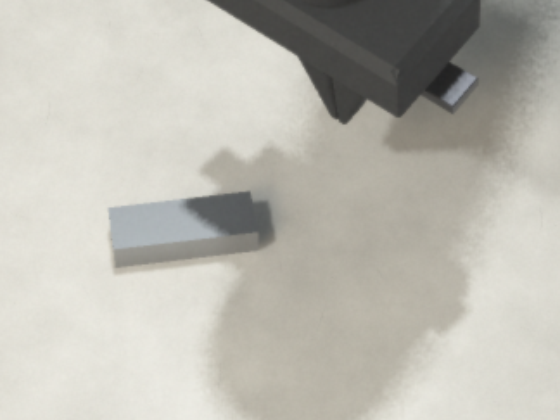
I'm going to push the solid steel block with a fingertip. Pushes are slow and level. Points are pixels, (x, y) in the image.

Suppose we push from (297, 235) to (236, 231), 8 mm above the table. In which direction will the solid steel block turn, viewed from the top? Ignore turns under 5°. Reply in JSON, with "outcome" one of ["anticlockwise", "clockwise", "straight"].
{"outcome": "straight"}
